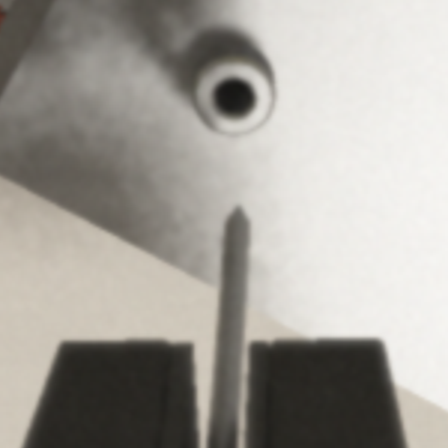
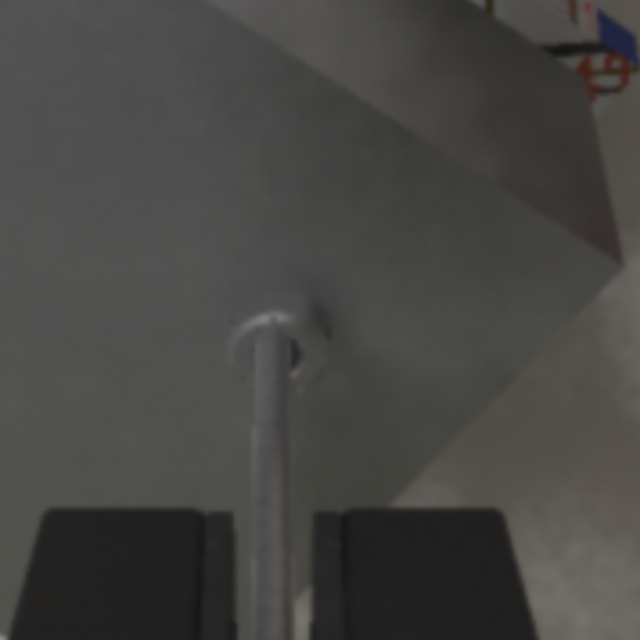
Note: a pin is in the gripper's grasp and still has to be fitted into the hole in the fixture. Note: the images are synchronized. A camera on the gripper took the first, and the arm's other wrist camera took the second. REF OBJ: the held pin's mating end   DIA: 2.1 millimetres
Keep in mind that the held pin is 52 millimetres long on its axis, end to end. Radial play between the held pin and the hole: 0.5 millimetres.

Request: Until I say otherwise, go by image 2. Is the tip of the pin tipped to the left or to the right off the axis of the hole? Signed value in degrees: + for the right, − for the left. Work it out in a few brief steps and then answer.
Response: Tip at (273, 317)
20 mm back along its center line: (273, 540)
If it were straight, that would be at (254, 539)
The difference has a component of 19.2 px to the right
At about 19.41 px/mm, that's 19.2 / 19.41 = 1.0 mm
Its rear end leans asin(1.0 / 20) = 3° that way, so its tip points to the left
=> -3

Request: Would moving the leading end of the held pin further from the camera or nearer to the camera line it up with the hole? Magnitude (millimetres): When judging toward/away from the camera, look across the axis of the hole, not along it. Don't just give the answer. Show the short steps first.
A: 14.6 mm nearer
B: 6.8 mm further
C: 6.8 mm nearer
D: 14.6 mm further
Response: Image 2: tip at (273, 317), hole at (278, 358)
Image 1: tip at (239, 205), hole at (233, 98)
Let g be the gap along the axis, d the offset away from image 2's camera, and s the offset to the right in image 2
s ≈ -0.5 mm
In image 2 it looks -2.5 mm out along the axis: 0.6 g + 0.8 d = -2.5
In image 1 it looks 8.2 mm out along the axis: 0.43 g - 0.9 d - 0.05 s = 8.2
Solving: g = 4.9 mm, d = -6.8 mm
=> B
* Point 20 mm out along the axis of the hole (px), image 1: (237, 228)
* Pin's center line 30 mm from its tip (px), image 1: (223, 435)
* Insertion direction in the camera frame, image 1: [-0.04, -0.65, 0.76]
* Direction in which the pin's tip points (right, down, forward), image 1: [0.01, -0.65, 0.76]
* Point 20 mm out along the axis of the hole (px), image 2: (261, 568)
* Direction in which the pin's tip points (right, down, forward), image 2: [0.00, -0.63, 0.78]
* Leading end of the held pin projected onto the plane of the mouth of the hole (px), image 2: (277, 272)
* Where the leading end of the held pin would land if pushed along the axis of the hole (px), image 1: (238, 176)
